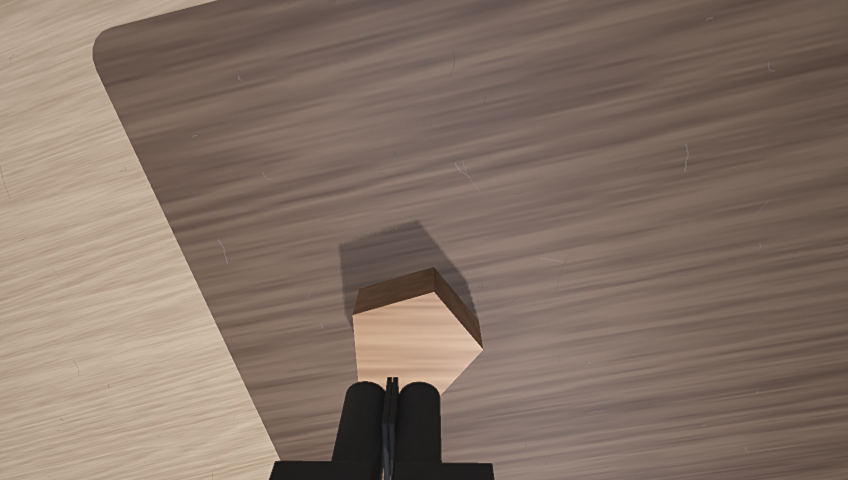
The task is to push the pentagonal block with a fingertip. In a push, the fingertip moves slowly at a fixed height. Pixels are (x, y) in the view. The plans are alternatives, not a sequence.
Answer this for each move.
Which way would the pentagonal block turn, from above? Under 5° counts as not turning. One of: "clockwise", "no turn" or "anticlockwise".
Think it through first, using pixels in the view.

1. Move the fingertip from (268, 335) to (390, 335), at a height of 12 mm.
Center of mass: (413, 334)
The line of the push goes through the center of mass.
That leaves almost no lever to turn it.
Answer: no turn

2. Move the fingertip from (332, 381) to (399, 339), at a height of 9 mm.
Center of mass: (413, 334)
Looking along the push, its line passes 1 mm left of the center of mass.
That leaves almost no lever to turn it.
Answer: no turn

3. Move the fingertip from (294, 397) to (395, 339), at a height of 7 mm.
Center of mass: (413, 334)
Looking along the push, its line passes 1 mm left of the center of mass.
That leaves almost no lever to turn it.
Answer: no turn

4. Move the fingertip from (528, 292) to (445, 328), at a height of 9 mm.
Center of mass: (413, 334)
Looking along the push, its line passes 6 mm left of the center of mass.
Pushing on the left turns it clockwise.
Answer: clockwise

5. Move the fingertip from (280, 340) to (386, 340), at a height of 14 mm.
Center of mass: (413, 334)
Looking along the push, its line passes 1 mm right of the center of mass.
That leaves almost no lever to turn it.
Answer: no turn
